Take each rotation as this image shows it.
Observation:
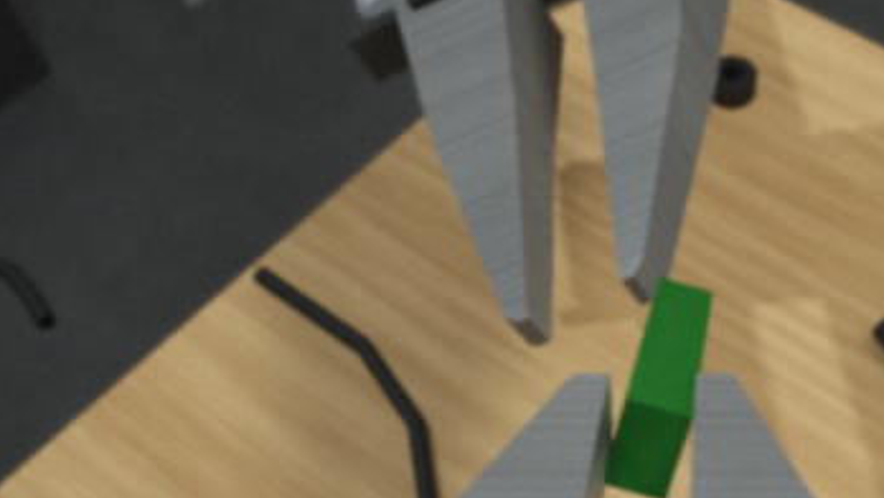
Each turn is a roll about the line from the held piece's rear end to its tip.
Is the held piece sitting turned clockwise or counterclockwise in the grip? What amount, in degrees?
17° clockwise
